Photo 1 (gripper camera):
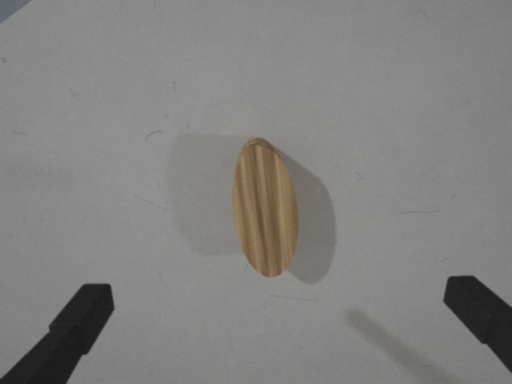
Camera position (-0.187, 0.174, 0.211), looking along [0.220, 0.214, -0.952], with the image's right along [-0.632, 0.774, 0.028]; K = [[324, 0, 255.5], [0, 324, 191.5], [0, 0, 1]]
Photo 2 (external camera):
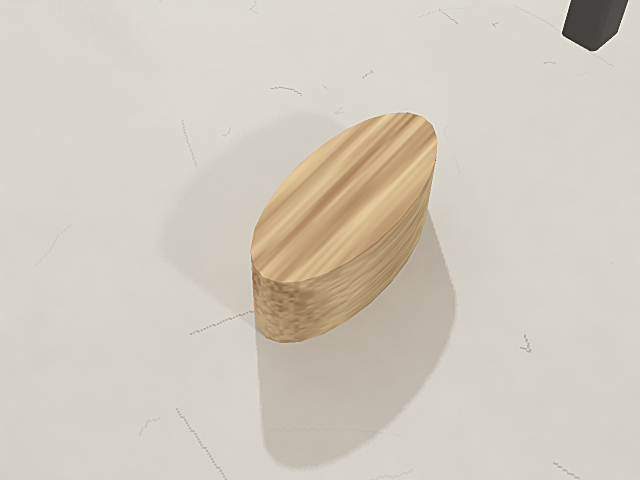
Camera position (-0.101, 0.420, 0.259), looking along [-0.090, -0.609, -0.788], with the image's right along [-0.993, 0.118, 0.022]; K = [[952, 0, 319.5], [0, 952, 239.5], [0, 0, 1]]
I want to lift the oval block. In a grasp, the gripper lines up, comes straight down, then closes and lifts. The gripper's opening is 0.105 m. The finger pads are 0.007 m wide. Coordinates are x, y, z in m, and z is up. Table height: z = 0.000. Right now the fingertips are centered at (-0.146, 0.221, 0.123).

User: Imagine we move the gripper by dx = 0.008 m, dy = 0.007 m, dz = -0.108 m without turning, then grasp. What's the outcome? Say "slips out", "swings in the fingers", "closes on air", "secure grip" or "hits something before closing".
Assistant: secure grip

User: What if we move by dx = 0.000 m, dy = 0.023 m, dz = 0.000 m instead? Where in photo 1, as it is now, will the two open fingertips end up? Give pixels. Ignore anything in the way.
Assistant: (174, 333) and (489, 325)

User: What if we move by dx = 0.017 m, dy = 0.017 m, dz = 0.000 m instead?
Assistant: (130, 358) and (439, 349)
